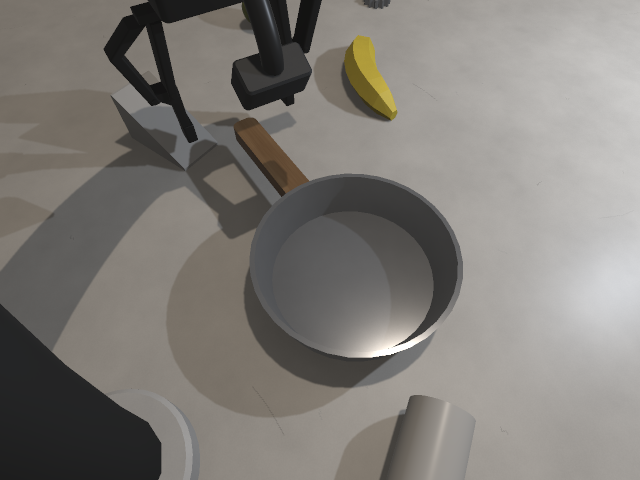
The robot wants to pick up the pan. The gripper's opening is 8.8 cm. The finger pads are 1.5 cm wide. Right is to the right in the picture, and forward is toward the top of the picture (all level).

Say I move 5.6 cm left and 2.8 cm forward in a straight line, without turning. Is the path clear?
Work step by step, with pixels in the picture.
Path of the gripper's tip: (240, 117) to (184, 97)
Height above the table: 2.6 cm to 2.6 cm
After 2.2 cm, a finger hits the wedge at (163, 124).
Answer: No.
